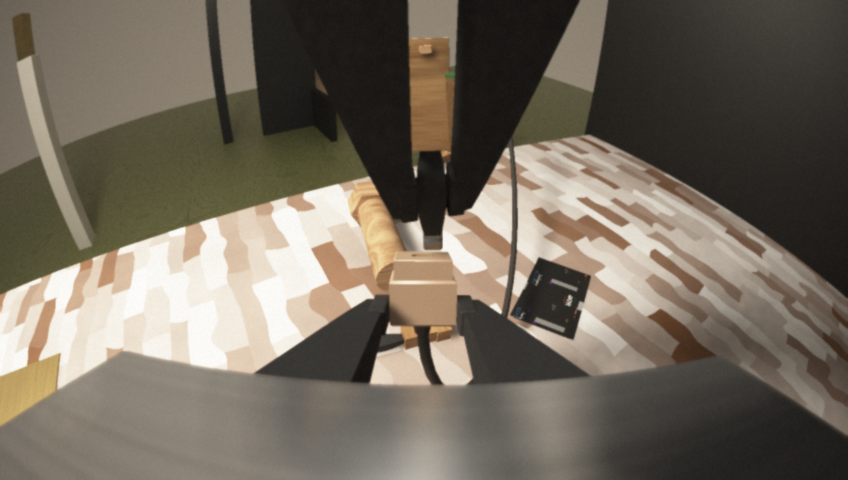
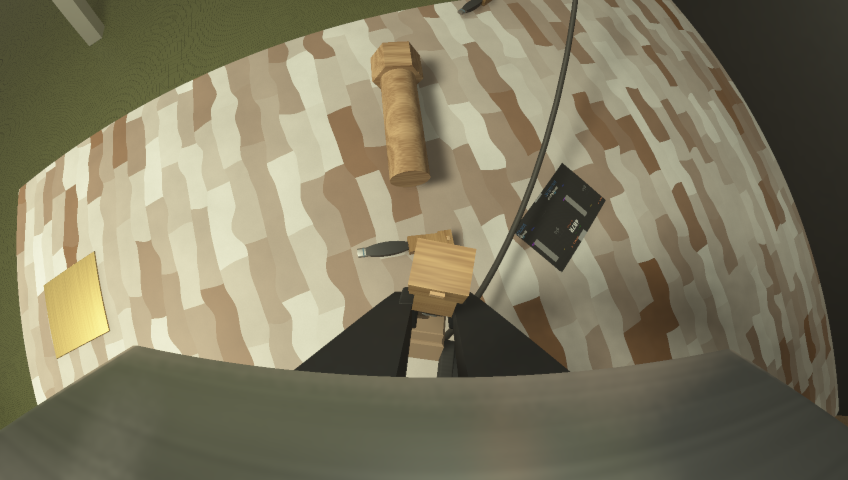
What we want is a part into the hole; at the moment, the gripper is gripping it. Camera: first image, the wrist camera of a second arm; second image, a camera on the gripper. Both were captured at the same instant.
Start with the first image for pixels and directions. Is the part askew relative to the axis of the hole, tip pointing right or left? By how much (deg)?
2 degrees right
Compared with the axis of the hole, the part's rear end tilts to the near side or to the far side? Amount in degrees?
24 degrees to the near side
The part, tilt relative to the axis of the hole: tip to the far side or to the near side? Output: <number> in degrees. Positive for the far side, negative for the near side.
24
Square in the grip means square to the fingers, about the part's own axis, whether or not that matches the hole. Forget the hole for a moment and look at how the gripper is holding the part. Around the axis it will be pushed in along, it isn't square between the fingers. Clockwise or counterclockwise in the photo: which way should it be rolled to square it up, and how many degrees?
counterclockwise, 10 degrees
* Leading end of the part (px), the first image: [433, 247]
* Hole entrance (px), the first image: [422, 255]
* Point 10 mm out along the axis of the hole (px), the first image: [423, 228]
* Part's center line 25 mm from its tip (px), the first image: [431, 184]
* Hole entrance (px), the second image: [420, 313]
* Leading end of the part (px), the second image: [430, 311]
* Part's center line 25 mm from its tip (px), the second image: [433, 301]
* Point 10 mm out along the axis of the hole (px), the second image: [423, 300]
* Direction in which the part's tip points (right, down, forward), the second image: [-0.02, 0.32, 0.95]
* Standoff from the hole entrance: 2.9 mm
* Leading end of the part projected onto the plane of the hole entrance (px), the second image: [429, 314]
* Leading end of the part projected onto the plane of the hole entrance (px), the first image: [433, 255]
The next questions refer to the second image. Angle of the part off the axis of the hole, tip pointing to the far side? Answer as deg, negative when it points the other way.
24
